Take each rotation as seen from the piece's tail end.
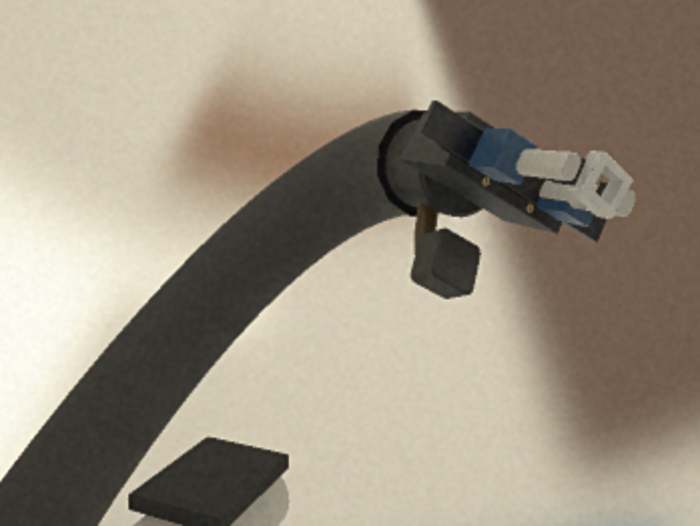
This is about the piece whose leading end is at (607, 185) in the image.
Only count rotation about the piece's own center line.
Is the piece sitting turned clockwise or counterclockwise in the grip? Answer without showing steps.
Counterclockwise

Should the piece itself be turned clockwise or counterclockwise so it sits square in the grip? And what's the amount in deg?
Clockwise, 8°

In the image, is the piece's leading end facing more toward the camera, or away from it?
Toward
